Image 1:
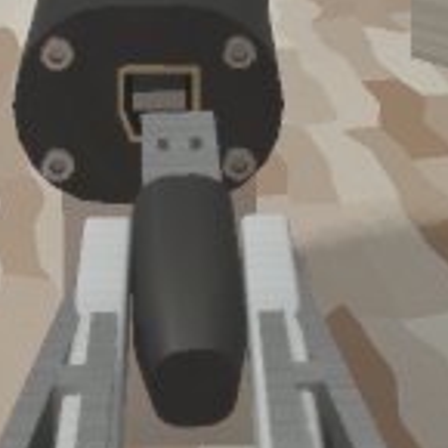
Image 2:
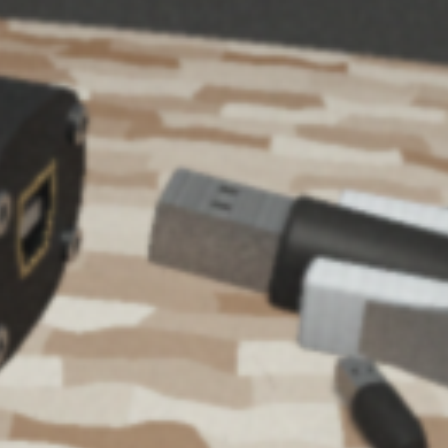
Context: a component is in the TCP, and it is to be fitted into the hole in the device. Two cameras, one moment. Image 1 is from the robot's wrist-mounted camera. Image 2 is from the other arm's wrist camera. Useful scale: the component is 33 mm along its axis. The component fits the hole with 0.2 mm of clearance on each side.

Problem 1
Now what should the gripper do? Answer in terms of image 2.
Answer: Tilt the component's tail end 4 deg toward the top of the picture and 5 deg toward the viewer, pivoting on its tip. Shift the component 0.0028 m toward the bottom of the picture and 0.0011 m toward the viewer. Then guide it straight in.

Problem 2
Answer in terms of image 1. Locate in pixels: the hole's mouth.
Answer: [158, 104]

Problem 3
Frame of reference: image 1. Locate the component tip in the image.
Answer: [177, 141]

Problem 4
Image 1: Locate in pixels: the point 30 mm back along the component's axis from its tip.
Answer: [192, 363]

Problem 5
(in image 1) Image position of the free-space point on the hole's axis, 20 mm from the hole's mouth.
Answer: [155, 203]

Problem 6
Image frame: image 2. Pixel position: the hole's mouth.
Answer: [36, 221]

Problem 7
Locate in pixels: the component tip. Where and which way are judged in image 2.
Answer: [160, 216]

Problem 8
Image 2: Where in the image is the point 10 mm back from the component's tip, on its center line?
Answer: [261, 243]

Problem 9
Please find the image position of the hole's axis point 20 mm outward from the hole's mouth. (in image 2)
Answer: [237, 262]

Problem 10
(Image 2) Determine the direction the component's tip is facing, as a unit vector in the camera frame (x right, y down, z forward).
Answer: [-0.96, -0.27, 0.05]

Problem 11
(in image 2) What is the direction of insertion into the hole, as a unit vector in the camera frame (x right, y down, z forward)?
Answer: [-0.97, -0.21, 0.14]

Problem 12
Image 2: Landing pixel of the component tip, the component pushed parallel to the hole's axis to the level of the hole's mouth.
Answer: [45, 194]

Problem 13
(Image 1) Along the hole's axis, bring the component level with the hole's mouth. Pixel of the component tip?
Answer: [177, 87]
